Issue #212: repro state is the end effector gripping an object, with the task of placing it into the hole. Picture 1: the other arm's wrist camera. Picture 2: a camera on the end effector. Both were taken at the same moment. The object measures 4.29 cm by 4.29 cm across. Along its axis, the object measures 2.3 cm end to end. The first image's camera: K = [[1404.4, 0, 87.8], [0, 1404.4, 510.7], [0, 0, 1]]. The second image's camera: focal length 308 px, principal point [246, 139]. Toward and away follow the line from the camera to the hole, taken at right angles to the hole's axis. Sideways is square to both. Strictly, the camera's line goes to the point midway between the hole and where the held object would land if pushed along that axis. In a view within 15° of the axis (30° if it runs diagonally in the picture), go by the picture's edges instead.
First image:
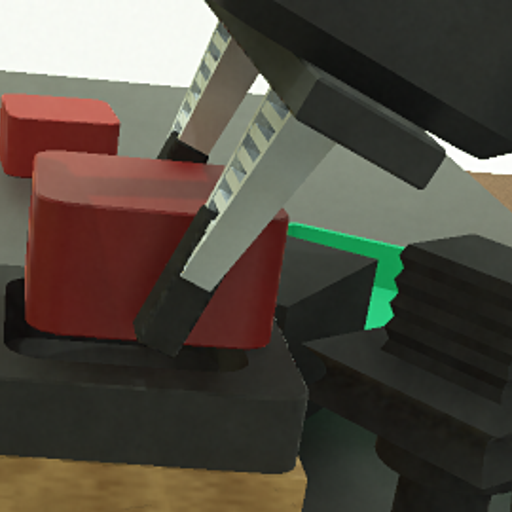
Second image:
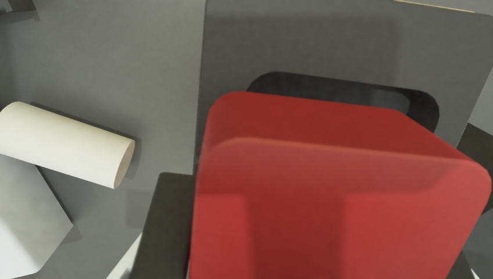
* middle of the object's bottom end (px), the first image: [141, 305]
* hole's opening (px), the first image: [121, 321]
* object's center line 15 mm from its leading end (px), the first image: [150, 224]
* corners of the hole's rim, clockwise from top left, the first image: [5, 274], [222, 292], [253, 375], [3, 356]
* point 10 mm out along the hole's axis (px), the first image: [127, 271]
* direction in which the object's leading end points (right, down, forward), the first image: [-0.10, 0.90, 0.43]
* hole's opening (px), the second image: [326, 170]
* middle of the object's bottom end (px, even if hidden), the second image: [296, 190]
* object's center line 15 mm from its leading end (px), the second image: [313, 236]
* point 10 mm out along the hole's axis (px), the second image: [337, 194]
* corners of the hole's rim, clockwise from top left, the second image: [247, 66], [450, 94], [385, 249], [225, 233]
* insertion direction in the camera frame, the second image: [-0.01, -0.41, 0.91]
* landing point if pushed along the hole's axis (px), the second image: [292, 176]
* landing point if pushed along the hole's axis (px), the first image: [137, 337]
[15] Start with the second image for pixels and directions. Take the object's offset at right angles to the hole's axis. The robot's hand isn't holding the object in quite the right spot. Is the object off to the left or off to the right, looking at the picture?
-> It's off to the left.
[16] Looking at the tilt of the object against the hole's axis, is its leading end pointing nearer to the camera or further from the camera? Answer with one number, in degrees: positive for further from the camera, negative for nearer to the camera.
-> -1
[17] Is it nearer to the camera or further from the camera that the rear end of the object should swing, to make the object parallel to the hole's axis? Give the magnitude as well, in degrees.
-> 1° nearer
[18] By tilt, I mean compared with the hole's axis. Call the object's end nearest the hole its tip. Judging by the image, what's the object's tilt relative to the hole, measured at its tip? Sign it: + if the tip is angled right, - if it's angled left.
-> -2°
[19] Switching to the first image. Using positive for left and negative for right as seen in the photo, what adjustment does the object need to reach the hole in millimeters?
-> +3 mm
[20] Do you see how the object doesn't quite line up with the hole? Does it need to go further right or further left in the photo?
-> It needs to go further left.
